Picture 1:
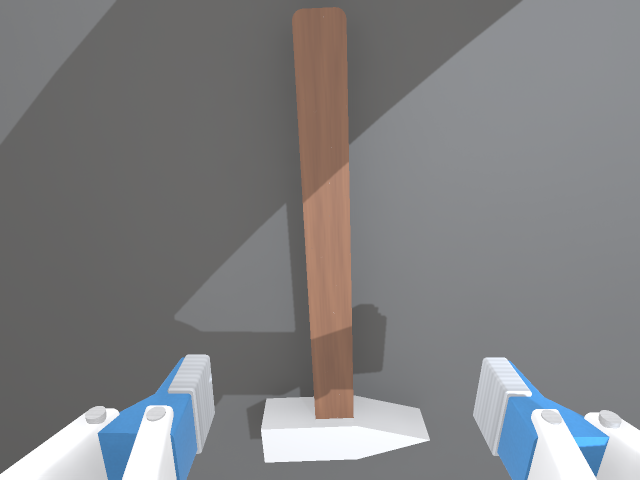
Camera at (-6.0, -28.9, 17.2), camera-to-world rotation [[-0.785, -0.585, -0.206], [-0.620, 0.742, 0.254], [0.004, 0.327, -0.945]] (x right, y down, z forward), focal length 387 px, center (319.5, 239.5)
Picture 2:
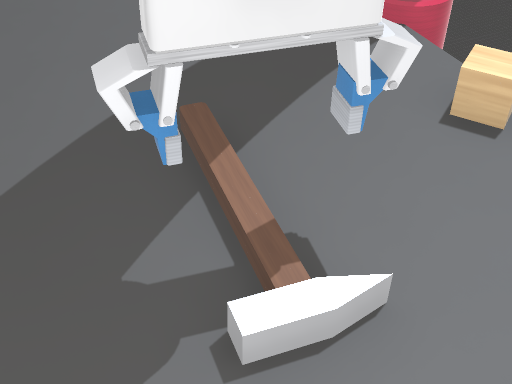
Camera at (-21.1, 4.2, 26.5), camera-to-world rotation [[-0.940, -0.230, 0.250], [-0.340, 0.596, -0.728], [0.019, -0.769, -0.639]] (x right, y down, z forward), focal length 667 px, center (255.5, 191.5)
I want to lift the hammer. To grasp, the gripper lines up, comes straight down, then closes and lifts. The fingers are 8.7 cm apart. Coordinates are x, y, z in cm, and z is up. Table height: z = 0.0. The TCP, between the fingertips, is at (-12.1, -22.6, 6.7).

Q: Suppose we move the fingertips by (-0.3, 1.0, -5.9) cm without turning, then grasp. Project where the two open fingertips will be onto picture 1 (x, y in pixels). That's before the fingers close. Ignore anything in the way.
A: (239, 318) and (419, 319)

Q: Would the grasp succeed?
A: Yes.

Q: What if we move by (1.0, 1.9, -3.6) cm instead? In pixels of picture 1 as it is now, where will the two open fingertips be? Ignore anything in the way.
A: (189, 345) and (394, 347)

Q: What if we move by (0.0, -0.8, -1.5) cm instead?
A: (235, 342) and (477, 344)

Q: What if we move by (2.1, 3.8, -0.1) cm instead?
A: (102, 421) and (354, 423)

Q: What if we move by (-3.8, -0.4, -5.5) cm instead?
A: (312, 341) and (493, 343)

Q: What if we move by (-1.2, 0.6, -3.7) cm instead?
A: (250, 349) and (452, 351)

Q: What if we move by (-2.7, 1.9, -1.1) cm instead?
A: (254, 432) and (480, 434)

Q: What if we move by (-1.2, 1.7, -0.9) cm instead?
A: (221, 414) and (457, 416)
